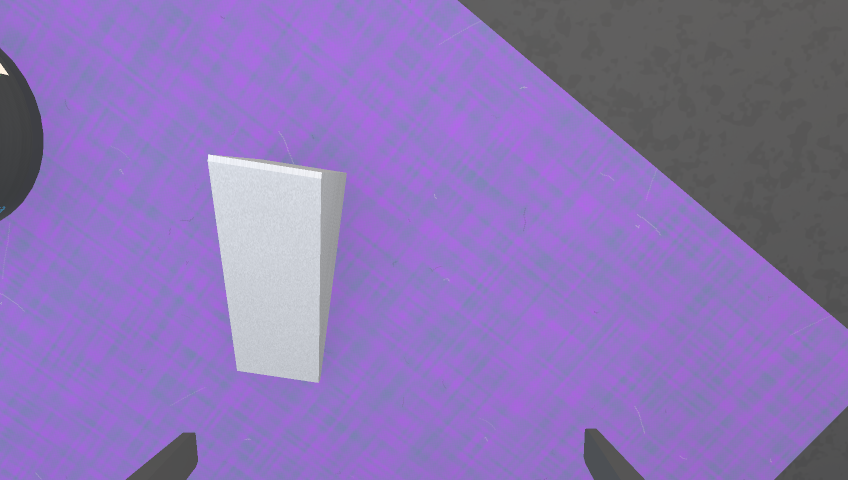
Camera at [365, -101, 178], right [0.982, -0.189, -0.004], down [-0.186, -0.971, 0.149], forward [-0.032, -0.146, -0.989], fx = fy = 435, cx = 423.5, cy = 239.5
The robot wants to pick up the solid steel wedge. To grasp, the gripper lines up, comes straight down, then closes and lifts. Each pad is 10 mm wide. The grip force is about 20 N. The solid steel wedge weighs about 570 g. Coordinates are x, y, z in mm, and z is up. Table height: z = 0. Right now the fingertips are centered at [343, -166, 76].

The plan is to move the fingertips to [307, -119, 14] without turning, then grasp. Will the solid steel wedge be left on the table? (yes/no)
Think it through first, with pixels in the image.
Open fingertips: [155, 251] and [413, 248]
Their height above the table: 14 mm
Way in: clear.
The fingers overlap it by 19 mm from their tips.
Width at the pads: 36 mm
Once gripped, the pads press on it about 10° from head-on.
Weight: about 570 g
Center of mass: [283, 249], 0 mm horizontally from the middle of where it's gripped
The pads can hold that.
Answer: no
